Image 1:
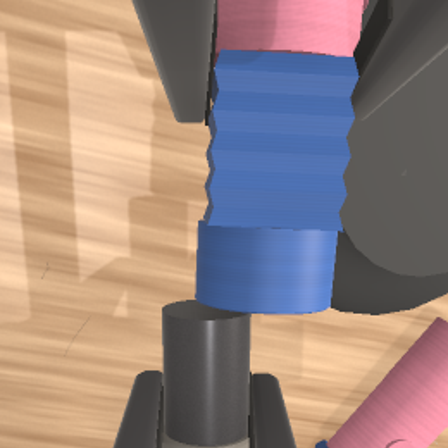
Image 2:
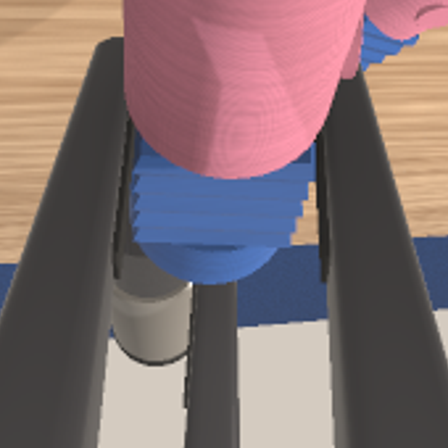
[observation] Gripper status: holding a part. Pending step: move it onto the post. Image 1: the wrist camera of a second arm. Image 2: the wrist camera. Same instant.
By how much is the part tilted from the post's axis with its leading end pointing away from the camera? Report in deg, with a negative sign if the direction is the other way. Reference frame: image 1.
-3
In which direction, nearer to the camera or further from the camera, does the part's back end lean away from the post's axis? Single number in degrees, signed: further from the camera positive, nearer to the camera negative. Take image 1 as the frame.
3
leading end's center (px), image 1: (262, 302)
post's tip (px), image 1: (206, 309)
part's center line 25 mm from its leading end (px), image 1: (271, 167)
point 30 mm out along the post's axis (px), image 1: (206, 146)
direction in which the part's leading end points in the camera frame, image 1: [-0.04, 0.95, 0.31]
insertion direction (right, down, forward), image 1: [0.00, 0.93, 0.37]
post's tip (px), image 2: (144, 206)
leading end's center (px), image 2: (209, 208)
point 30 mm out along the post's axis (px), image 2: (135, 134)
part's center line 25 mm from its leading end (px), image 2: (219, 142)
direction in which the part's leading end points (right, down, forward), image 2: [-0.11, 0.47, 0.87]
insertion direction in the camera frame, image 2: [-0.06, 0.43, 0.90]
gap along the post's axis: 1.5 mm
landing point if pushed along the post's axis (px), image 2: (209, 211)
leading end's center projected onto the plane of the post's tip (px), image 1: (262, 309)
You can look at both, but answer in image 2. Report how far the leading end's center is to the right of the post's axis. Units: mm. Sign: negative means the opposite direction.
10.8
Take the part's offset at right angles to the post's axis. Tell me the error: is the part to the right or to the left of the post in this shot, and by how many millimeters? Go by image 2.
To the right, 10.8 millimeters
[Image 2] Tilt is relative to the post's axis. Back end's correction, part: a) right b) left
b
